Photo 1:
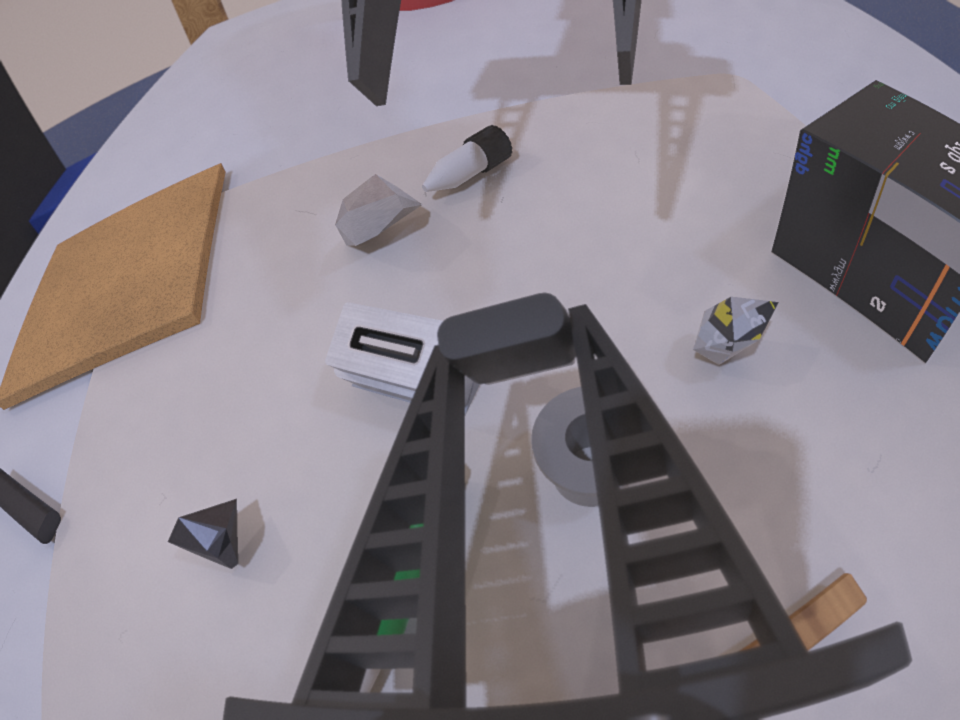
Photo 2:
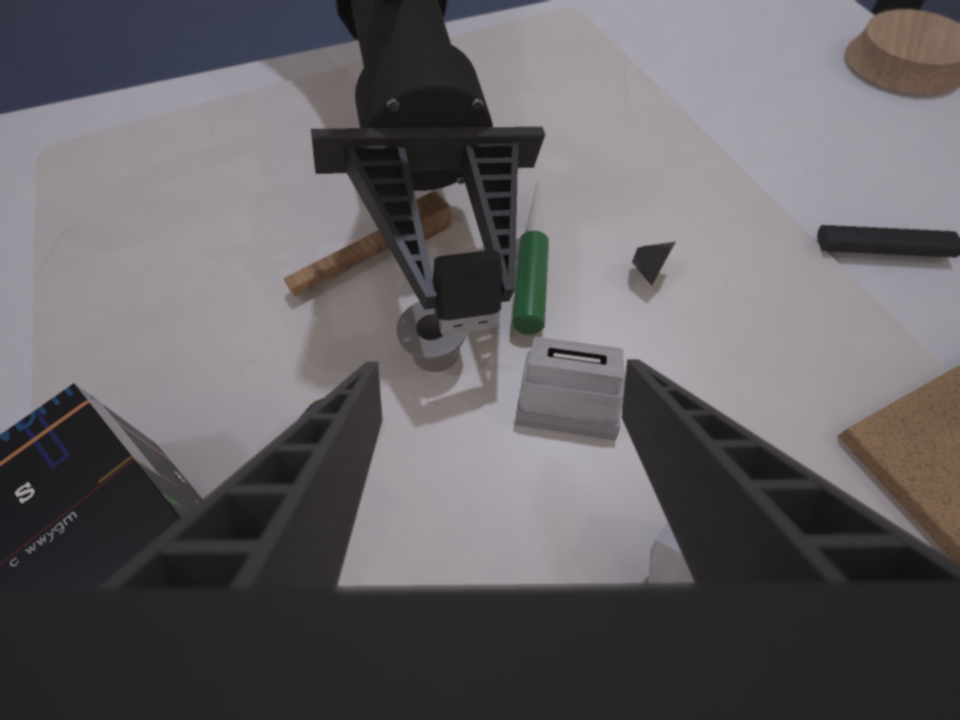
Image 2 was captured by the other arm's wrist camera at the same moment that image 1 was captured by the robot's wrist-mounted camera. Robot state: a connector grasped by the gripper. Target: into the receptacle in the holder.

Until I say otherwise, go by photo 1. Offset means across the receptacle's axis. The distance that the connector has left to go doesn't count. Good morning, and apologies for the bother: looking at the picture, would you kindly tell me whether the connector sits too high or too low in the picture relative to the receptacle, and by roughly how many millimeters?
Too low, by 11 mm
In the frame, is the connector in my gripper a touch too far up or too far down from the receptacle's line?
down
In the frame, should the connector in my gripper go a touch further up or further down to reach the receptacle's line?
up
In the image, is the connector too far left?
No
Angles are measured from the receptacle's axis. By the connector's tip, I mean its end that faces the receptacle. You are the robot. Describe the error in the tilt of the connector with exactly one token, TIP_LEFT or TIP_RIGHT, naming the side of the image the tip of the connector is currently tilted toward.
TIP_LEFT
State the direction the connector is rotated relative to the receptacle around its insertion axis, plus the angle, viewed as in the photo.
counterclockwise, 27°
